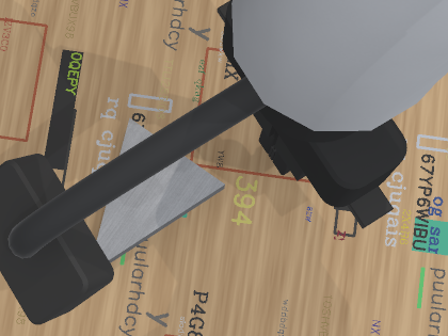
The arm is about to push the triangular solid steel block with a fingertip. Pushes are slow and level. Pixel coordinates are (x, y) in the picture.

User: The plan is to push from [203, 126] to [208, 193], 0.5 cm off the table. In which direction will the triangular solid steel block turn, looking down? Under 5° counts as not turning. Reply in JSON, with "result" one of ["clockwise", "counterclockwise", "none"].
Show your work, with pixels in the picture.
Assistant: In the picture, it goes mostly down.
The center of mass is at [147, 193].
The push's line passes right of the center of mass.
Pushing down, right of the center of mass, turns it clockwise.
Answer: {"result": "clockwise"}
